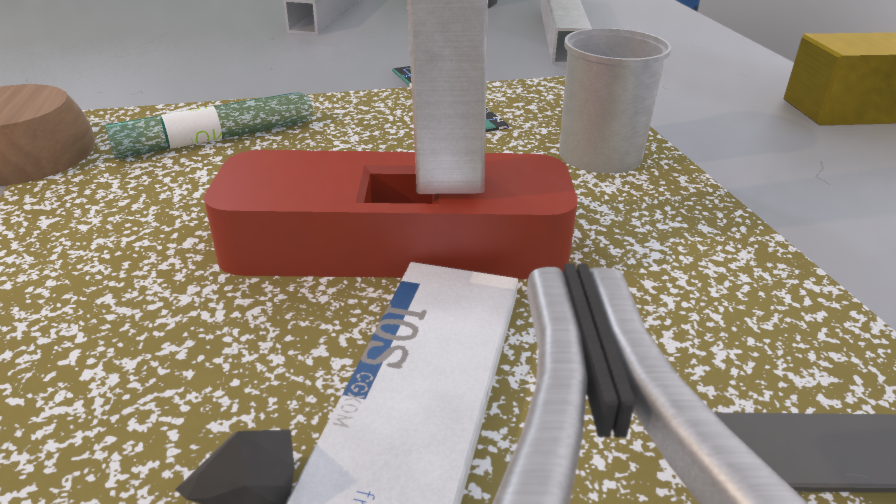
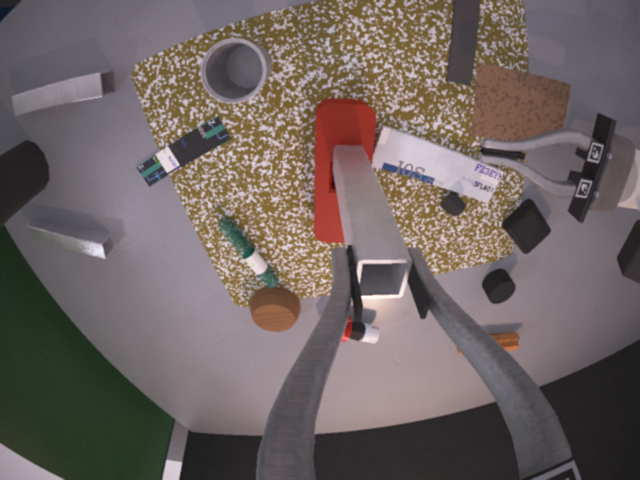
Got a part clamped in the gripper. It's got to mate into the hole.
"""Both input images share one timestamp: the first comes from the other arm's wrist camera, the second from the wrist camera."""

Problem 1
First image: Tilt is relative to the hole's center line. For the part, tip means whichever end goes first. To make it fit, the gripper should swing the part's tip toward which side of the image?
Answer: Left

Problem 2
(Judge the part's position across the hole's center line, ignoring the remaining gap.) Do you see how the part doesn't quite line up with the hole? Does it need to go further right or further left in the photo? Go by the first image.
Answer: It needs to go further left.

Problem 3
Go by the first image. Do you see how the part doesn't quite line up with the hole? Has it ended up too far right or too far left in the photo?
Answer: It's ended up too far right.
